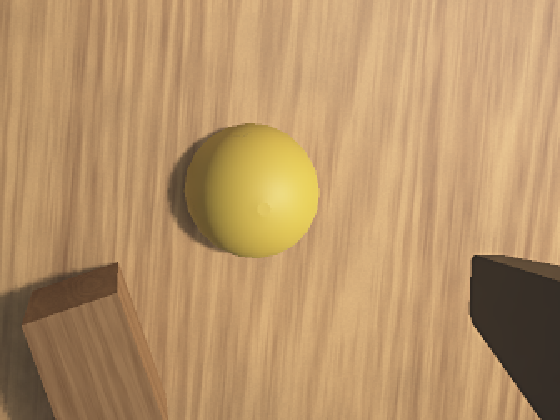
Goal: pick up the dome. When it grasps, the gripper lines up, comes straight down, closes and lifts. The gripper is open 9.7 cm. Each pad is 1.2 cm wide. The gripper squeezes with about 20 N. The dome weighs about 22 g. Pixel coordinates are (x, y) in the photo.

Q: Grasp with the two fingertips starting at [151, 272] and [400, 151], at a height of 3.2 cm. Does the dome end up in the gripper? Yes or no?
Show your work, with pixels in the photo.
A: Way in: clear.
Between the pads: nothing. They close 0.6 cm short of it.
Answer: No
